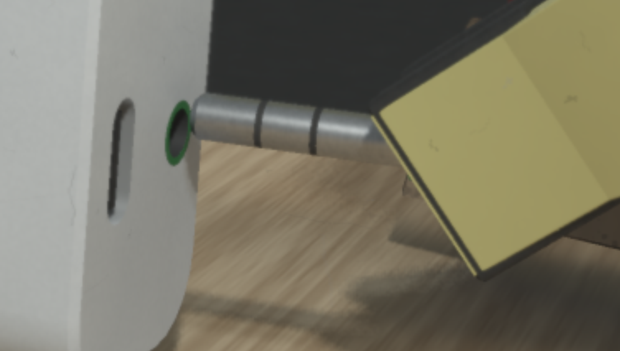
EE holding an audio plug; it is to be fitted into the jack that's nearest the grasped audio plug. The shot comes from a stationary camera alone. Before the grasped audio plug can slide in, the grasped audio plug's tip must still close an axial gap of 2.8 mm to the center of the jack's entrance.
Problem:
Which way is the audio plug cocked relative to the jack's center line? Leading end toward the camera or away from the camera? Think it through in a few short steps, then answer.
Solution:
Leading end at (194, 115)
20 mm back along its center line: (339, 134)
If it were straight, that would be at (334, 138)
The difference has a component of 5.8 px away from the camera
At about 2.23 px/mm, that's 5.8 / 2.23 = 2.6 mm
Its rear end leans asin(2.6 / 20) = 7° that way, so its leading end points toward the camera
=> Toward
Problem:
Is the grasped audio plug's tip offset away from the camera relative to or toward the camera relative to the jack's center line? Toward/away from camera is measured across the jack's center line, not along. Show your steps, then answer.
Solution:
Leading end at (194, 115), jack at (178, 133)
Gap along the axis ≈ 2.8 mm
Pushed straight in, it lands at (175, 112)
Its miss has a component of 6.4 px toward the camera
Scale that way ≈ 2.7 px/mm
Offset = 6.4 / 2.7 = 2.4 mm
=> Toward
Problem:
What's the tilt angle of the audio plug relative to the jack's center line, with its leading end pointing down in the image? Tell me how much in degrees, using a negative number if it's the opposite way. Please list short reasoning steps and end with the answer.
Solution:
Leading end at (194, 115)
20 mm back along its center line: (339, 134)
If it were straight, that would be at (334, 138)
The difference has a component of 5.1 px up in the image
At about 7.59 px/mm, that's 5.1 / 7.59 = 0.7 mm
Its rear end leans asin(0.7 / 20) = 2° that way, so its leading end points down in the image
=> 2
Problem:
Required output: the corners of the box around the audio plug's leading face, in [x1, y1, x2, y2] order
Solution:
[189, 99, 198, 131]
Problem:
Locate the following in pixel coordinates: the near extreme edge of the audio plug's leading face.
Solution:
(190, 114)
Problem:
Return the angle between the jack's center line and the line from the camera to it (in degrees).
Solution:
69°
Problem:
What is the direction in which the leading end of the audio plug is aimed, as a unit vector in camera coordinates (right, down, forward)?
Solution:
[-0.97, -0.12, 0.23]
